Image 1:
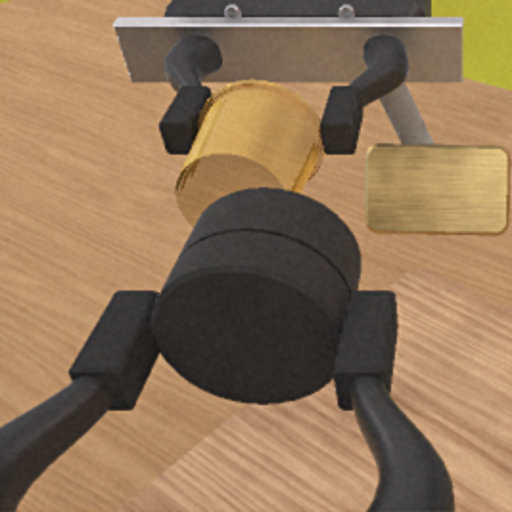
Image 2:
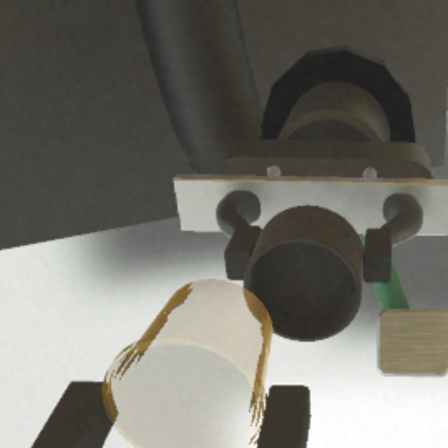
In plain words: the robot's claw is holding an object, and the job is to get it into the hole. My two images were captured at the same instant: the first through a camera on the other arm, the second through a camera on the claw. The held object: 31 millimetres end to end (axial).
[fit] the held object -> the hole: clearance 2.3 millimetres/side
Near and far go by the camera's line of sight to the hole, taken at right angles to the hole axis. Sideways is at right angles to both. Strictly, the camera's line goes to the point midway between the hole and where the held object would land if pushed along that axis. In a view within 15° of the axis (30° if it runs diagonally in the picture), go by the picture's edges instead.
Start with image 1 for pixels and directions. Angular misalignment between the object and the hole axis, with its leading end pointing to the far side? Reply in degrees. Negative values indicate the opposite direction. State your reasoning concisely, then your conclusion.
Leading end at (232, 202)
30 mm back along its center line: (262, 138)
If it were straight, that would be at (262, 138)
The difference has a component of 0.0 px to the near side
At about 3.22 px/mm, that's 0.0 / 3.22 = 0.0 mm
Its back end leans asin(0.0 / 30) = 0° that way
Answer: 0
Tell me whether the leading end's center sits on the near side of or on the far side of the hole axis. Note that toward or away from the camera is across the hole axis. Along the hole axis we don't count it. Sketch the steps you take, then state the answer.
Image 1: leading end at (232, 202), hole at (277, 256)
Image 2: leading end at (218, 326), hole at (302, 292)
Let g be the gap along the axis, d the offset away from image 1's camera, and s the offset to the right in image 1
s ≈ -12.7 mm
In image 1 it looks 8.9 mm out along the axis: 0.65 g - 0.76 d - 0.05 s = 8.9
In image 2 it looks -17.4 mm across the axis (right is positive): -0.65 d + 0.76 s = -17.4
Solving: g = 26.7 mm, d = 11.9 mm
Answer: far side
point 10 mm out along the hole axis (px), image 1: (288, 227)
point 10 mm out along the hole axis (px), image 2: (298, 310)
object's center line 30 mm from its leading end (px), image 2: (186, 405)
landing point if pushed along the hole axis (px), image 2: (240, 275)
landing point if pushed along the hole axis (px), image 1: (198, 276)
